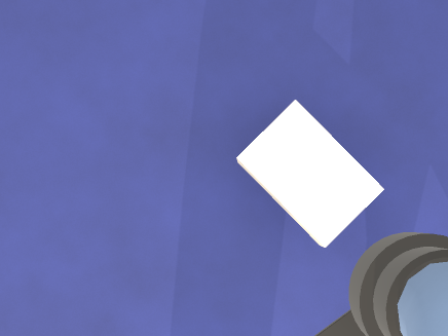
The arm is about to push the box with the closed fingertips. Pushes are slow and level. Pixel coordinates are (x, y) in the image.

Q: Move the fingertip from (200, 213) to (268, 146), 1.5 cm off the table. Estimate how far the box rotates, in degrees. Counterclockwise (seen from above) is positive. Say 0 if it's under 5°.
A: -36
